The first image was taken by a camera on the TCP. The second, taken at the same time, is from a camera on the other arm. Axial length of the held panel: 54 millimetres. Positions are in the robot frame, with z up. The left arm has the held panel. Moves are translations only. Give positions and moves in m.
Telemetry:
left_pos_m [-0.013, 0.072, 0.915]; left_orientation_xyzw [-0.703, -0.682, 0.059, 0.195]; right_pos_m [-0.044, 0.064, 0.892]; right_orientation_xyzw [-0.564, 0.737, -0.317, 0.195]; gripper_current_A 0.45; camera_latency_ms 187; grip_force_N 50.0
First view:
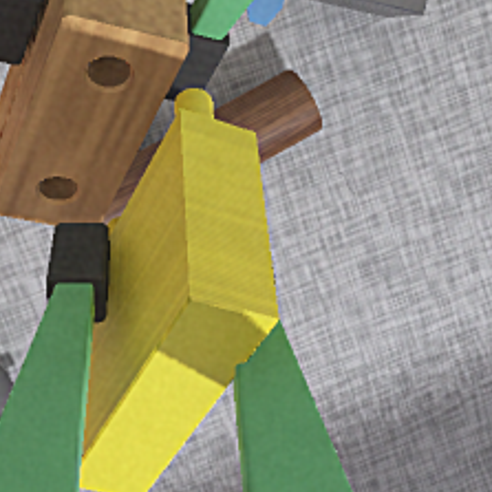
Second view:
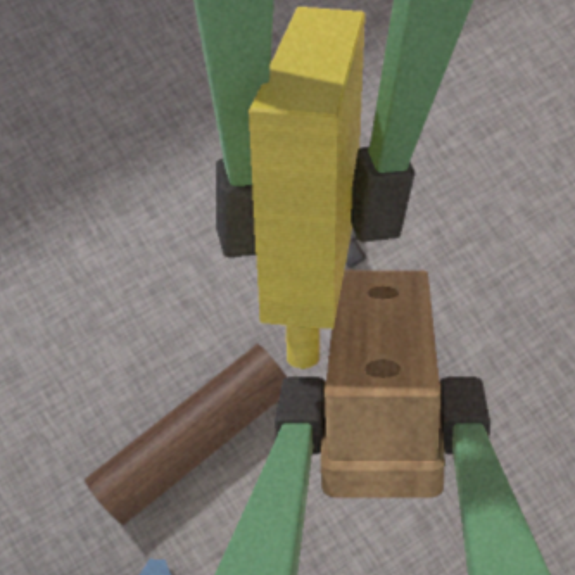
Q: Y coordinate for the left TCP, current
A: 0.072 m
